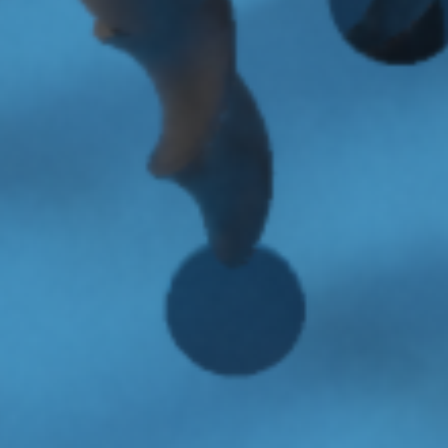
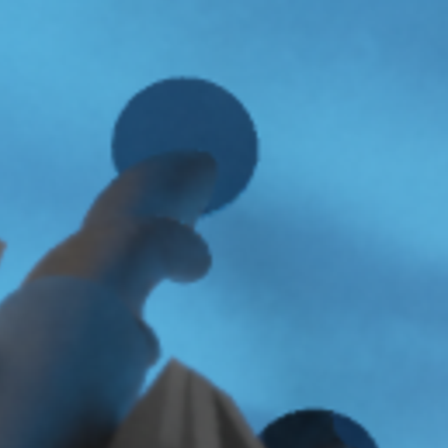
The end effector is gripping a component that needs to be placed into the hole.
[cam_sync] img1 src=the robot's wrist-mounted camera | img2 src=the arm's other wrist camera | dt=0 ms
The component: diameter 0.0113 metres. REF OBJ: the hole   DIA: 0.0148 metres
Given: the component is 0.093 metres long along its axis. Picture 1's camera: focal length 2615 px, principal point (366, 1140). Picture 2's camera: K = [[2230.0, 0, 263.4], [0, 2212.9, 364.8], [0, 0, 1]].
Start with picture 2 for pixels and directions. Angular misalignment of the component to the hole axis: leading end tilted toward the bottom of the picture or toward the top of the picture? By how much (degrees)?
down, 2.9°
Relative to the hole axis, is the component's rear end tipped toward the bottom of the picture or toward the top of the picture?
up
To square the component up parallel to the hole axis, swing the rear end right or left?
right
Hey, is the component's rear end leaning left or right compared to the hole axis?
left
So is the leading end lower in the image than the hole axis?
no
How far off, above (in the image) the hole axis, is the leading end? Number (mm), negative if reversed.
+0.6
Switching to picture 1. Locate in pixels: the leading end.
(228, 211)
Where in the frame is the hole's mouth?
(235, 307)
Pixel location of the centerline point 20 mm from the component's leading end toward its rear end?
(200, 129)
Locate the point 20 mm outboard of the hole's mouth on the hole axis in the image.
(233, 233)
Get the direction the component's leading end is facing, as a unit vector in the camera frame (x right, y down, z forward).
[0.07, 0.01, 1.00]
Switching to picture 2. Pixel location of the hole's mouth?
(184, 149)
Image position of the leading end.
(175, 203)
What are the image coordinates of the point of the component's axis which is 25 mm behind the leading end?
(130, 265)
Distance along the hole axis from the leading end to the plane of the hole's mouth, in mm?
24.3 mm
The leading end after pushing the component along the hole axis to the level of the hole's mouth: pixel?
(184, 143)
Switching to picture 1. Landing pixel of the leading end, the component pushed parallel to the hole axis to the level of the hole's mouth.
(230, 302)
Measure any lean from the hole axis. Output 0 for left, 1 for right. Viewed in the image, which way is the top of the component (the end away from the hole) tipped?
0
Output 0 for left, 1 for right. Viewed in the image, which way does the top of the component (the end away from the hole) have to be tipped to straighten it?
1
